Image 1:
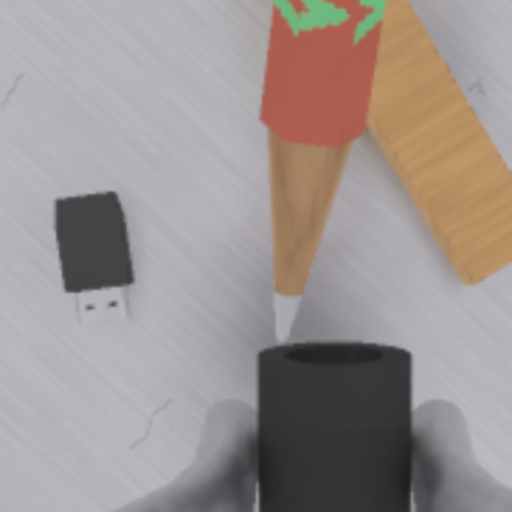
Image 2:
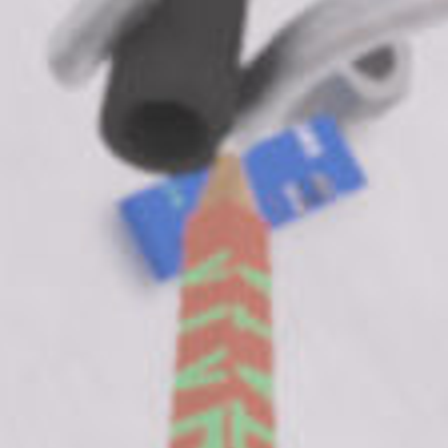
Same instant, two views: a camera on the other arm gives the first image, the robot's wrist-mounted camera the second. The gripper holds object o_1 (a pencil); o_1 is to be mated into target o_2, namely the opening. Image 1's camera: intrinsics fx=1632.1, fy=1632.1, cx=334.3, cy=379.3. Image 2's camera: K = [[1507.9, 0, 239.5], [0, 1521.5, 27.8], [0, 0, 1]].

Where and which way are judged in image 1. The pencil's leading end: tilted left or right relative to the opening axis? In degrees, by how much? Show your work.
Leading end at (281, 339)
20 mm back along its center line: (309, 142)
If it were straight, that would be at (280, 122)
The difference has a component of 30.1 px right
At about 11.26 px/mm, that's 30.1 / 11.26 = 2.7 mm
Its rear end leans asin(2.7 / 20) = 8° that way, so its leading end points left
Answer: 8 deg left
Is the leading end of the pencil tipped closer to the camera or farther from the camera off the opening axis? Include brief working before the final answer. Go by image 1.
If it were straight, the pencil would be seen about 80° from end-on
It's seen about 60° from end-on
Its rear end leans 80 - 60 = 20° closer to the camera, so its leading end points farther from the camera
Answer: farther
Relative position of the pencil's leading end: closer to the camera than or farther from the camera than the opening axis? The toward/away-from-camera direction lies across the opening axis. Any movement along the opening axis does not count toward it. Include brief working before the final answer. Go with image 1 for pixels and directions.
Image 1: leading end at (281, 339), opening at (334, 355)
Image 2: leading end at (228, 140), opening at (164, 131)
Let g be the gap along the axis, d the offset away from image 1's camera, and s the offset to the right in image 1
s ≈ -5.1 mm
In image 1 it looks 1.4 mm out along the axis: 0.98 g + 0.18 d = 1.4
In image 2 it looks -0.2 mm out along the axis: 0.74 g + 0.61 d - 0.28 s = -0.2
Solving: g = 2.5 mm, d = -5.7 mm
Answer: closer
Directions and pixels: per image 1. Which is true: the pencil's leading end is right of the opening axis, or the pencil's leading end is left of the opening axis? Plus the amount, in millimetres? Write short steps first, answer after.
Leading end at (281, 339), opening at (334, 355)
Gap along the axis ≈ 2.5 mm
Pushed straight in, it lands at (281, 366)
Its miss has a component of 53.1 px left
Scale that way ≈ 10.49 px/mm
Offset = 53.1 / 10.49 = 5.1 mm
Answer: 5.1 mm left
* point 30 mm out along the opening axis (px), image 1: (334, 39)
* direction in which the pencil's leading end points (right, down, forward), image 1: [-0.14, 0.84, 0.52]
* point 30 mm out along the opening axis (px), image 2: (125, 361)
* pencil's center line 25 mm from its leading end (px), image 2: (225, 260)
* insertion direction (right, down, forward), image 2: [0.09, -0.68, 0.73]
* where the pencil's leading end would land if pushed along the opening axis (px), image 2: (231, 123)
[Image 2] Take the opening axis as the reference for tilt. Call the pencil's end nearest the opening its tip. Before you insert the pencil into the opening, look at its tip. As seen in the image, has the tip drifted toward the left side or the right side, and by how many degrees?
The left side, 2 degrees
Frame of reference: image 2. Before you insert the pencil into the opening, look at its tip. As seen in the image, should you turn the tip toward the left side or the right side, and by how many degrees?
The right side, 2 degrees
